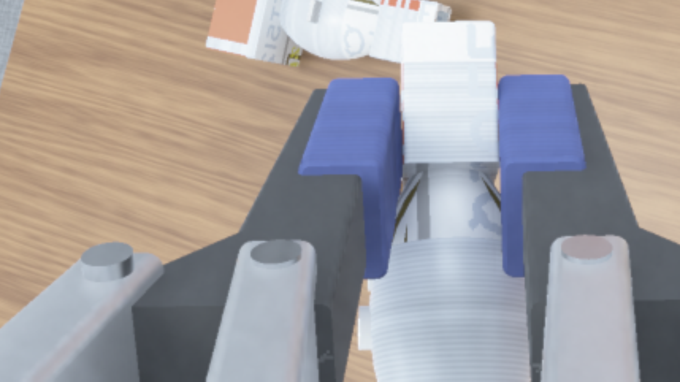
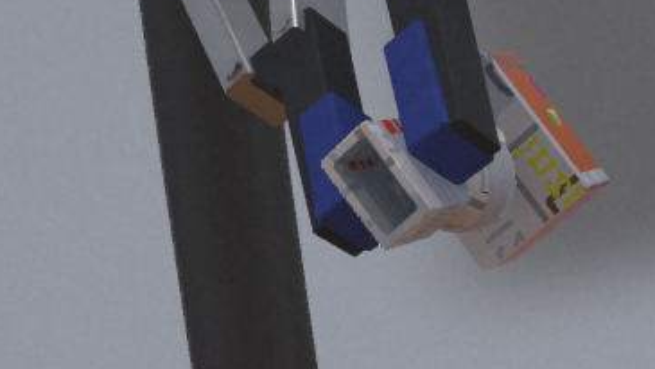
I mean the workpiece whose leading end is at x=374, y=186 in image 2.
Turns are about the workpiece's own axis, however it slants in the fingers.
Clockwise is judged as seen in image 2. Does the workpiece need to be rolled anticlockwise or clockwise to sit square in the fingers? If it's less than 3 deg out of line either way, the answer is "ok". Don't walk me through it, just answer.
clockwise

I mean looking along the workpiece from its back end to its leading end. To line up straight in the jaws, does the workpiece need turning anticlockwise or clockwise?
anticlockwise

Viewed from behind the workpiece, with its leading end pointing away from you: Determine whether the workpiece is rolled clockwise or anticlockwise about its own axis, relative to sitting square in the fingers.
clockwise

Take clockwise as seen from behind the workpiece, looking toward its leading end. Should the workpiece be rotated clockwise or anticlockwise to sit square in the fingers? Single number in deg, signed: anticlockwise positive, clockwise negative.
5
